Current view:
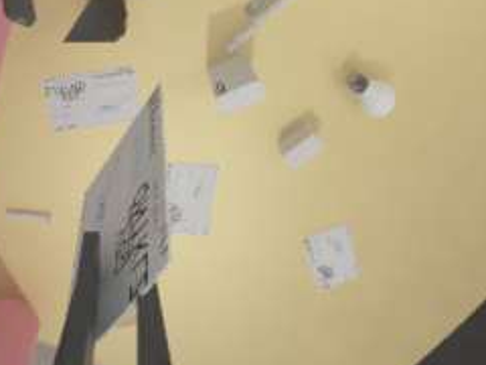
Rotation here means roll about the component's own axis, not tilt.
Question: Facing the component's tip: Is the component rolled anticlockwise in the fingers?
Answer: Yes
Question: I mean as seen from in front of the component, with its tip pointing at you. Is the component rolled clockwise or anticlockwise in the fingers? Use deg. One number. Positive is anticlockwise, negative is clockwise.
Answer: 31
